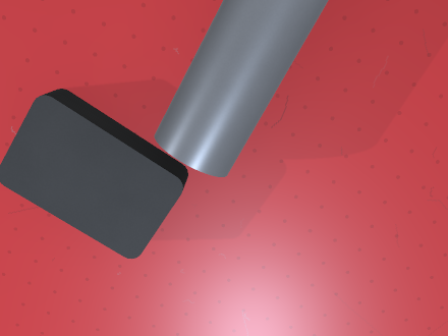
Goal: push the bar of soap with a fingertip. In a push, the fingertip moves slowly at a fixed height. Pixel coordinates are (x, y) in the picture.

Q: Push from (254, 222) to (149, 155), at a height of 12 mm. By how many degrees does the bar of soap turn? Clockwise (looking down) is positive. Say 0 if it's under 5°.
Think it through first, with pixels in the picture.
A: In the picture, it goes mostly left.
The center of mass is at (96, 174).
The push's line passes above the center of mass.
Pushing left, above the center of mass, turns it counterclockwise.
Answer: -18
